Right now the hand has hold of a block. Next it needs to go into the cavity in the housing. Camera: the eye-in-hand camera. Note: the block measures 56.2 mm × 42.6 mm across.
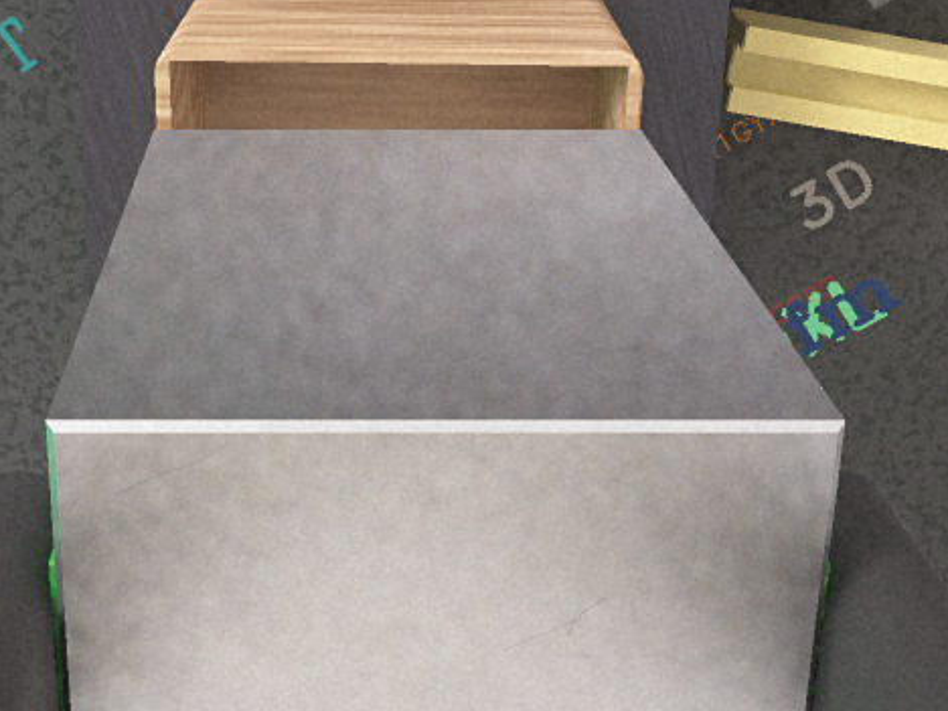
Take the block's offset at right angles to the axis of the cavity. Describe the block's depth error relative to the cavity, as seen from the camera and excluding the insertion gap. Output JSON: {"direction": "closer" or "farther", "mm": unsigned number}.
{"direction": "farther", "mm": 2.8}
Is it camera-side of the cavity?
No.
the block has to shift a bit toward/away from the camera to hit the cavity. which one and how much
toward, 2.8 mm
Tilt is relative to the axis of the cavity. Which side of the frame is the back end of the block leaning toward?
Right
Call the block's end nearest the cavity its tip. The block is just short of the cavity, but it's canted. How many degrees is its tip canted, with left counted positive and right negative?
+2.9°
